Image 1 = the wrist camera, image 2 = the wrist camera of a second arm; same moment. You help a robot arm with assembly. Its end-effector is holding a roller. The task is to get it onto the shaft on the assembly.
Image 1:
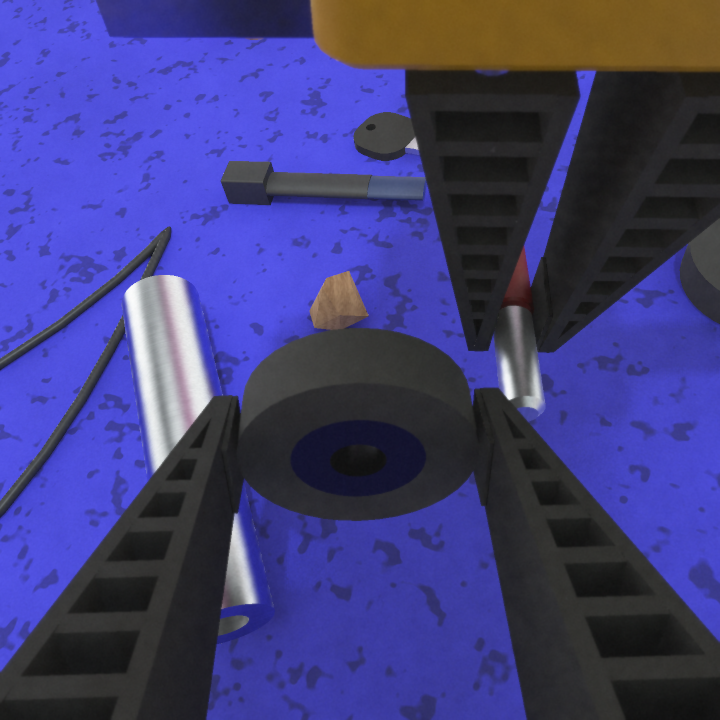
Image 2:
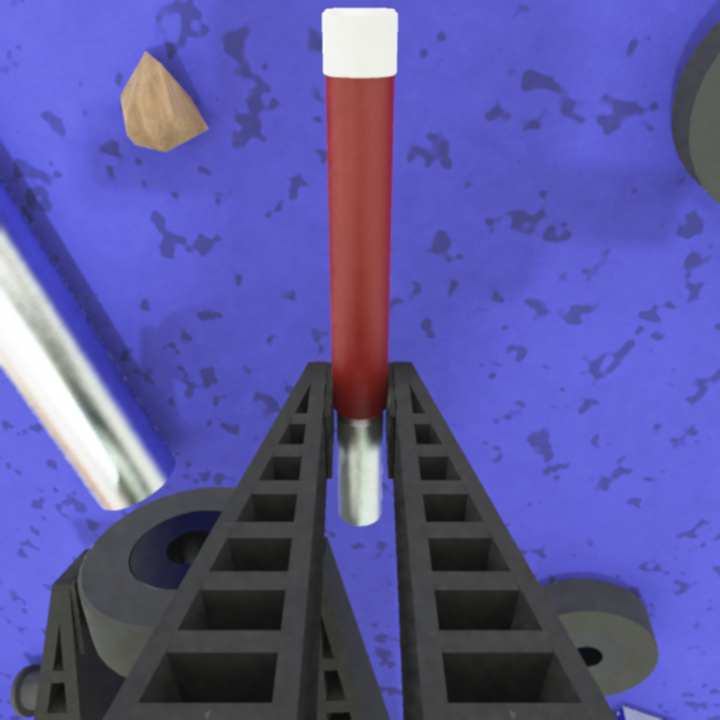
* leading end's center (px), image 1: [356, 404]
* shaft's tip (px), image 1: [524, 414]
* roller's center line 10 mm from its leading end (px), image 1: [357, 447]
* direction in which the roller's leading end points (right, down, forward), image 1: [-0.03, -0.74, 0.67]
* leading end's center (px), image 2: [192, 546]
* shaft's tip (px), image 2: [360, 516]
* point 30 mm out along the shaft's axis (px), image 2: [360, 619]
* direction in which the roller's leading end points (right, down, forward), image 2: [-0.07, -0.91, -0.40]
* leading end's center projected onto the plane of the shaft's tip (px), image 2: [190, 537]
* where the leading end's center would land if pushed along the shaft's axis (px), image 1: [357, 393]

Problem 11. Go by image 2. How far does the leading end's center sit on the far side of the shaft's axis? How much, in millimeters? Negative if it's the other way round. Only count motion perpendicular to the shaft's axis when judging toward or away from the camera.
-0.6

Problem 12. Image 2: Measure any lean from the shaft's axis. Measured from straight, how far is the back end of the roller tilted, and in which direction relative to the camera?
6°, toward the camera

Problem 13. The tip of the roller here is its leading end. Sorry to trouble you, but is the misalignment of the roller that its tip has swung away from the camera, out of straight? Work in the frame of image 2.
Yes

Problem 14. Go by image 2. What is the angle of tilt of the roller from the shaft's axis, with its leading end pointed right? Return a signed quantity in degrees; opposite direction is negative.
-3

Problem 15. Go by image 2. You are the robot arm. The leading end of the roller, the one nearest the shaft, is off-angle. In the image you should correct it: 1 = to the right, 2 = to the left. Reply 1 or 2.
1

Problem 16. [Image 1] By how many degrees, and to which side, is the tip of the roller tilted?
4° to the left
